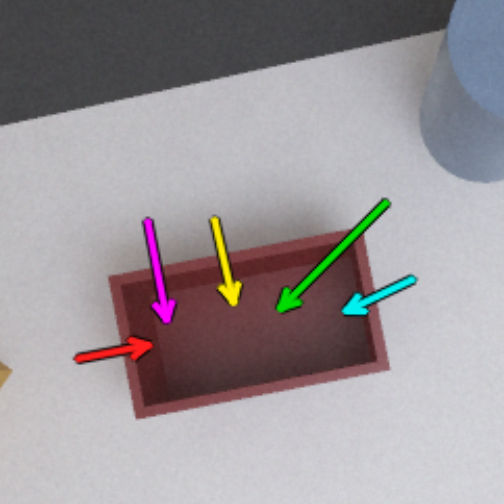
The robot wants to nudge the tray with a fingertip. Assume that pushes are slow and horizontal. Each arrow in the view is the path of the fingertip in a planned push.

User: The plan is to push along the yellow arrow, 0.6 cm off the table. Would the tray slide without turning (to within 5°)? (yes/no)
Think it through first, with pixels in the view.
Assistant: The push goes from (214, 220) to (233, 301).
In the view, it goes mostly down.
The center of mass is at (256, 326).
The push's line passes left of the center of mass.
Pushing down, left of the center of mass, turns it counterclockwise.
Answer: no
